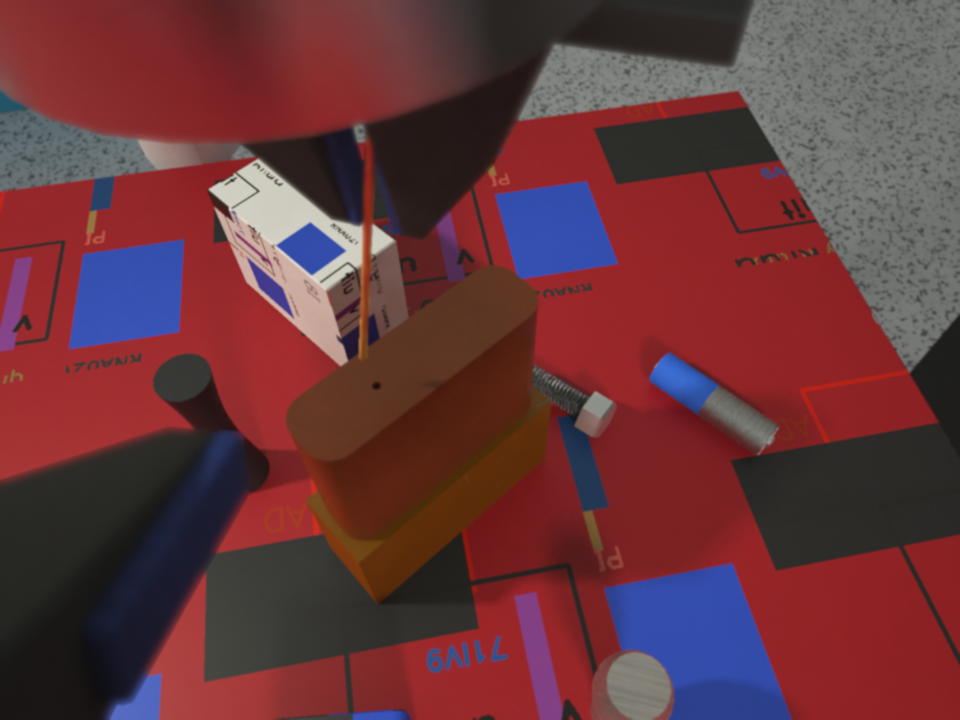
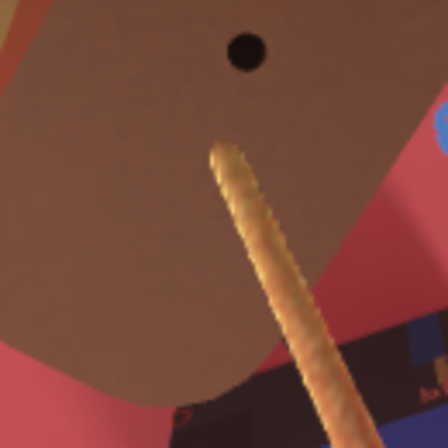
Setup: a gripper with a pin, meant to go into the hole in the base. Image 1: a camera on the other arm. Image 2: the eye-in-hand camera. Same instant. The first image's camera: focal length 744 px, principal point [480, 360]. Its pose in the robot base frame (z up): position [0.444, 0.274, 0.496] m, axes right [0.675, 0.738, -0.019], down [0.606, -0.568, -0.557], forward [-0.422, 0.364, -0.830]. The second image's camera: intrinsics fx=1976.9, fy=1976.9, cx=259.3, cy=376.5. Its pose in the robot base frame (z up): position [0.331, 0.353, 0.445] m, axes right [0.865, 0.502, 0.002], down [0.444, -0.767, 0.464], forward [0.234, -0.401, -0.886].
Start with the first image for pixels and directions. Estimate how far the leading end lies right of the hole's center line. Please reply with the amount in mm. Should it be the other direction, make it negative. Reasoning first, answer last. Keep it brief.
Leading end at [362, 362], hole at [376, 385]
Gap along the axis ≈ 11.7 mm
Pushed straight in, it lands at [369, 387]
Its miss has a component of 7.1 px left
Scale that way ≈ 3.93 px/mm
Offset = 7.1 / 3.93 = 1.8 mm
So: -1.8

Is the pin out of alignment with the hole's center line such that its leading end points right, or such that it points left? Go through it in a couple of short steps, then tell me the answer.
Leading end at [362, 362]
50 mm back along its center line: [367, 230]
If it were straight, that would be at [323, 215]
The difference has a component of 39.0 px right
At about 5.37 px/mm, that's 39.0 / 5.37 = 7.3 mm
Its back end leans asin(7.3 / 50) = 8° that way, so its leading end points left
So: left

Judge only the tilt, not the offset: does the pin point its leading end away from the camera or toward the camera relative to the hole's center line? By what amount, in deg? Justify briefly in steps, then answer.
Leading end at [362, 362]
50 mm back along its center line: [367, 230]
If it were straight, that would be at [323, 215]
The difference has a component of 21.2 px toward the camera
At about 3.83 px/mm, that's 21.2 / 3.83 = 5.5 mm
Its back end leans asin(5.5 / 50) = 6° that way, so its leading end points away from the camera
So: away, 6°
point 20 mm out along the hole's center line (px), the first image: [365, 340]
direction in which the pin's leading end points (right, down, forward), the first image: [-0.15, 0.50, 0.85]
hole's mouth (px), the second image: [247, 52]
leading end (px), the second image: [218, 140]
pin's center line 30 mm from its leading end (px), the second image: [341, 408]
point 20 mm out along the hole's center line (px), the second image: [245, 180]
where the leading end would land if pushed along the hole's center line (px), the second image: [221, 69]

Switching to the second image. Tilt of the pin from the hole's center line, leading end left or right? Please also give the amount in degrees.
left, 11°

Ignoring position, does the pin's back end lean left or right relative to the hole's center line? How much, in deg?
right, 11°

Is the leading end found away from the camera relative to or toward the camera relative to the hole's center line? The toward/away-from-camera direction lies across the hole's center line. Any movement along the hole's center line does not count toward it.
away

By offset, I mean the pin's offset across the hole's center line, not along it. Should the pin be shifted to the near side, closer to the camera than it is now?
Yes
